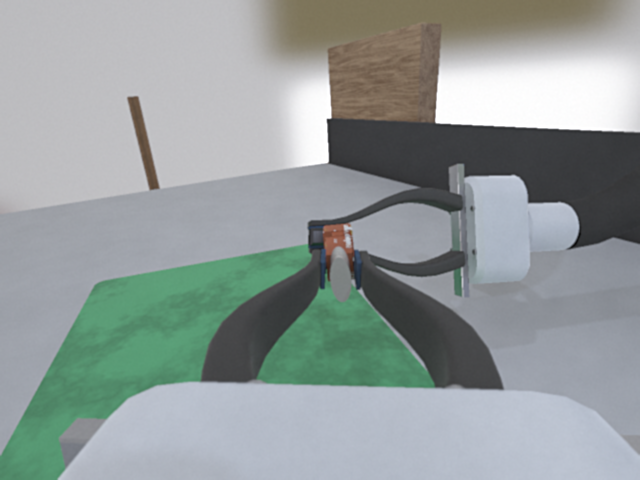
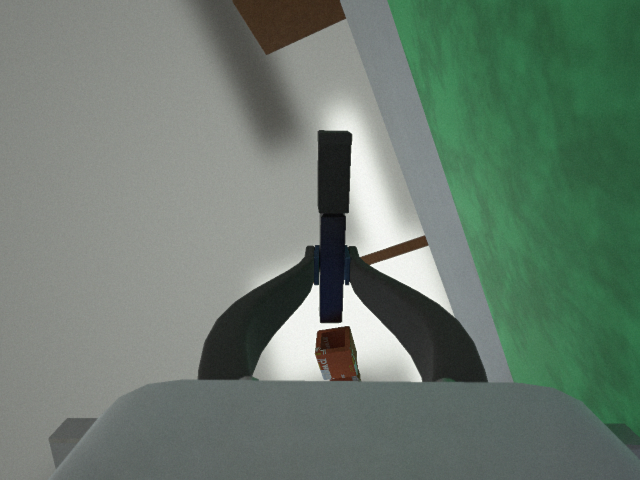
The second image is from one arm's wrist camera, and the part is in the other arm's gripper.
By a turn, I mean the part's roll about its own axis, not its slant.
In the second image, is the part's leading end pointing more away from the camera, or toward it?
Toward
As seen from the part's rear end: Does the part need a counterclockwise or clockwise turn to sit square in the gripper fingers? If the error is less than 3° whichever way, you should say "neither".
Clockwise
